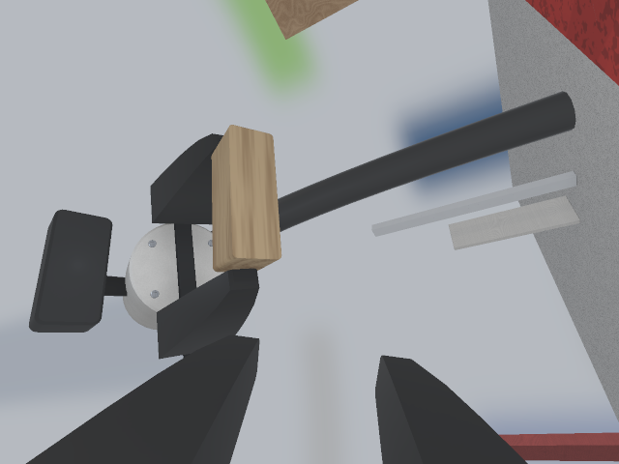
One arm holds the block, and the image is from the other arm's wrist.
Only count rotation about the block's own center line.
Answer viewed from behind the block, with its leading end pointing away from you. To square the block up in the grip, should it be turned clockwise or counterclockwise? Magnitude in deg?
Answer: Clockwise, 4°
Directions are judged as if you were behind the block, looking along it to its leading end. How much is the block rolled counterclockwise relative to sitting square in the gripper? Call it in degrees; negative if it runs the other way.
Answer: 4
